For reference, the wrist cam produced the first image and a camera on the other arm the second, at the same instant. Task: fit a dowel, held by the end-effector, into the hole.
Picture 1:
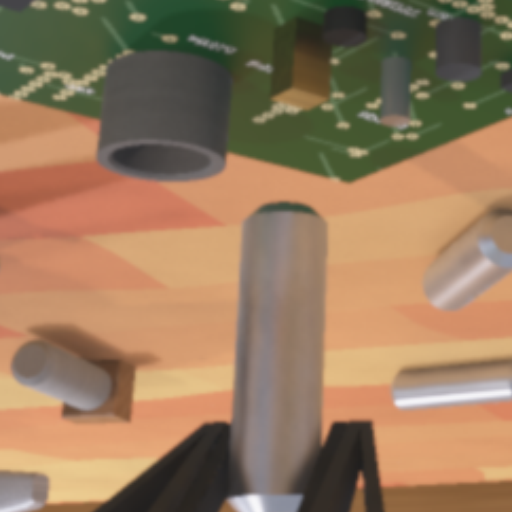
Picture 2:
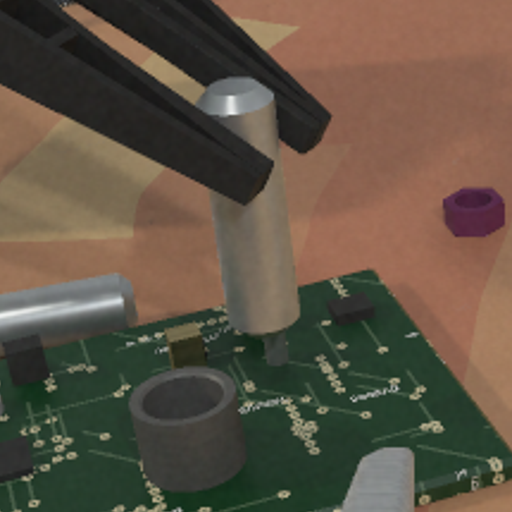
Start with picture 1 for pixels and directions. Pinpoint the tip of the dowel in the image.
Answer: [285, 209]

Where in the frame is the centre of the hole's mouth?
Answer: [161, 161]

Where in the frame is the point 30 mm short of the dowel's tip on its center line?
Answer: [275, 470]

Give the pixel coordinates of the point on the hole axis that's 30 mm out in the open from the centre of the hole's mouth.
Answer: [136, 425]

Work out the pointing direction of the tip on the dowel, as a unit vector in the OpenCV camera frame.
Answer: [-0.03, -0.92, 0.39]

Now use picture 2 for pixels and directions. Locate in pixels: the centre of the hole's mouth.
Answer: [182, 395]

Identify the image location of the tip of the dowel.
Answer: [265, 326]

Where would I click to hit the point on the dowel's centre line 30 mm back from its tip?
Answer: [237, 123]

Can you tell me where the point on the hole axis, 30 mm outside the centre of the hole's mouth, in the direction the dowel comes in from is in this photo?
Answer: [142, 193]

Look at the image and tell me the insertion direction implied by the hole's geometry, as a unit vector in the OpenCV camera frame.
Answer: [0.11, 0.83, 0.55]

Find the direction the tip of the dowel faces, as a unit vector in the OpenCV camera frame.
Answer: [0.09, 0.83, 0.54]

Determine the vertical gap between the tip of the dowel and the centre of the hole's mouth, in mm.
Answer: 4.2 mm

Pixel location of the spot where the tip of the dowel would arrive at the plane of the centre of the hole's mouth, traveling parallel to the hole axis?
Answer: [269, 352]

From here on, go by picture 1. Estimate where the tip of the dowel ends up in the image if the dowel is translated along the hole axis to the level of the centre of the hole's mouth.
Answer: [287, 175]

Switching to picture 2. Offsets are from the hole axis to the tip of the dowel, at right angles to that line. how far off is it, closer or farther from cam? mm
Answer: farther, 7.3 mm

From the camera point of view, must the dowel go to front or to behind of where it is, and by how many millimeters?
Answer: To front, 7.3 mm

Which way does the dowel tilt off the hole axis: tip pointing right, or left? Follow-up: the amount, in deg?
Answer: Left, 1°

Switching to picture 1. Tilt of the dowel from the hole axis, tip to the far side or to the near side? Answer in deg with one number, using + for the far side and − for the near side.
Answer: 0
